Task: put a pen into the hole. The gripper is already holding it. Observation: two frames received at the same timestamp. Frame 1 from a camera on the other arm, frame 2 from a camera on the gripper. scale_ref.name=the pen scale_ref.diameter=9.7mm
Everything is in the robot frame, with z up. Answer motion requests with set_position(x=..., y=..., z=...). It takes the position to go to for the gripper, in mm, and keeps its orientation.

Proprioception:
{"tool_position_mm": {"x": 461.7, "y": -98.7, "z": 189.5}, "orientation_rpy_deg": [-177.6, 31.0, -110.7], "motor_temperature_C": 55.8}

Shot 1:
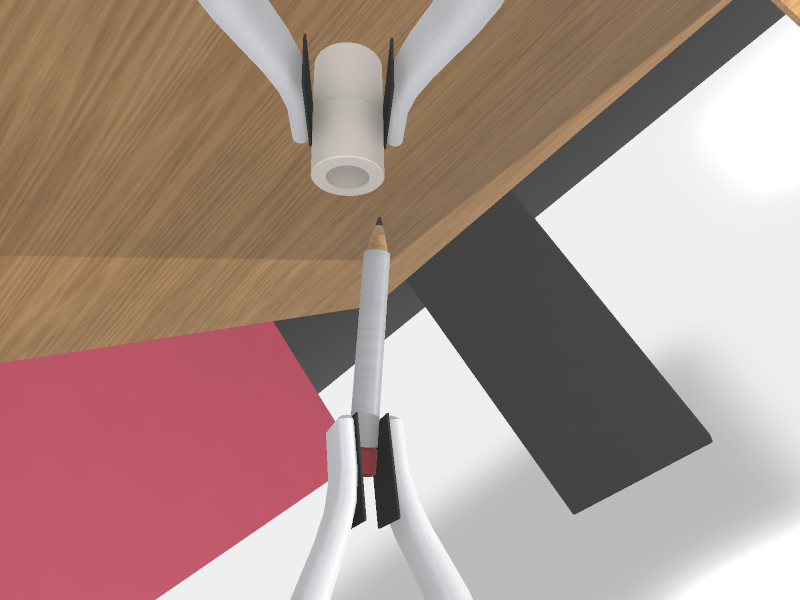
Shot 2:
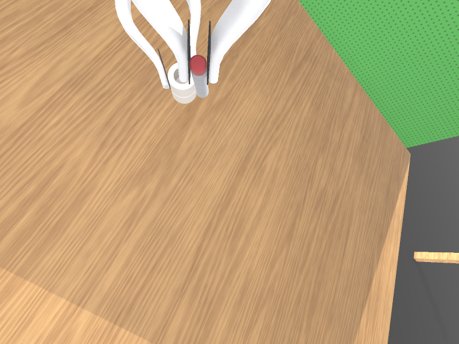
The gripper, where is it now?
{"x": 461.7, "y": -98.7, "z": 189.5}
